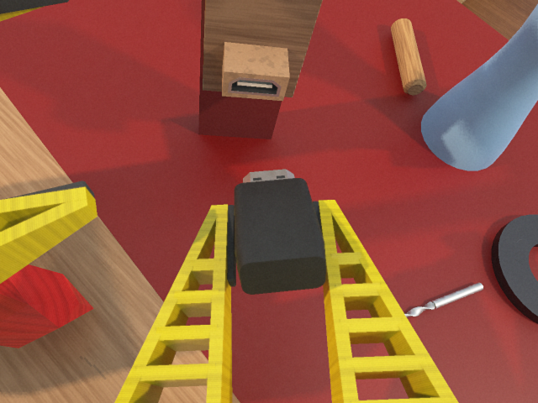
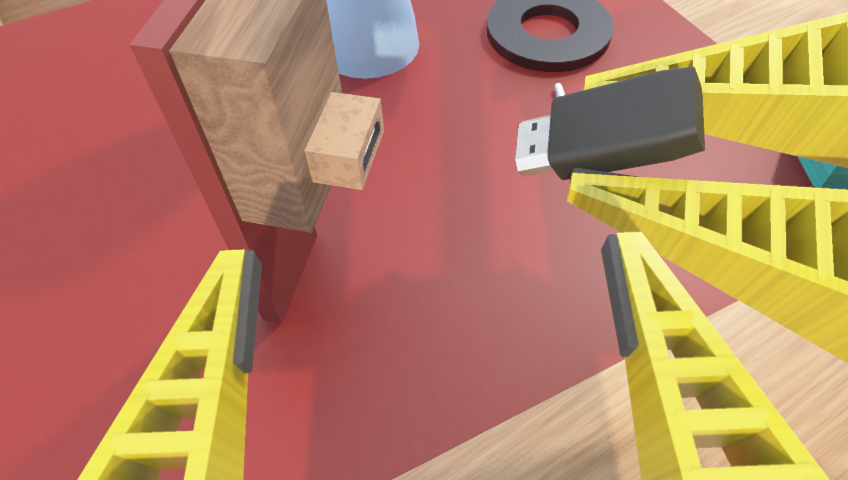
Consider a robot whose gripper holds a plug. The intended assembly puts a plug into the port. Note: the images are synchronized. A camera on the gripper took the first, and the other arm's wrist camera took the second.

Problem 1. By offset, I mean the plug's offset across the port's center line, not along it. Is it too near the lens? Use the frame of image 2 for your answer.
Yes
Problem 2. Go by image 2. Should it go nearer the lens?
No
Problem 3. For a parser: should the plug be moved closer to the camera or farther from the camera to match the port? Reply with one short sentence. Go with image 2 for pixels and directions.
It should be moved farther from the camera.
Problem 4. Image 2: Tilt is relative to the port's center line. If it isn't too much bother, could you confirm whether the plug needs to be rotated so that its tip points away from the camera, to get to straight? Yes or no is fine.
No
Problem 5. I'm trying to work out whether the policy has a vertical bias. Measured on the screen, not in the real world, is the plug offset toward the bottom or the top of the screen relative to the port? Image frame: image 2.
Top
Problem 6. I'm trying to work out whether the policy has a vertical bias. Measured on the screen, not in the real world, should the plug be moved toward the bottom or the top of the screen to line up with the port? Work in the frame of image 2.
Bottom
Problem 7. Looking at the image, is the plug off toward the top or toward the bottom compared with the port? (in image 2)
It's off toward the top of the image.
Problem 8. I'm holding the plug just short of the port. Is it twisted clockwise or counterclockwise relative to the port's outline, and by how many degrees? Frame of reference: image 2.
Counterclockwise, 11 degrees.
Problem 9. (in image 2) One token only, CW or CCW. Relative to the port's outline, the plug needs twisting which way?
CW
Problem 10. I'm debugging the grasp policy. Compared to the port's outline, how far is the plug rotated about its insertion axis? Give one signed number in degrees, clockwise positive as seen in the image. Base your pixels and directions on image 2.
-11°
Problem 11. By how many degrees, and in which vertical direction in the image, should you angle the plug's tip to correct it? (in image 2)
18° up
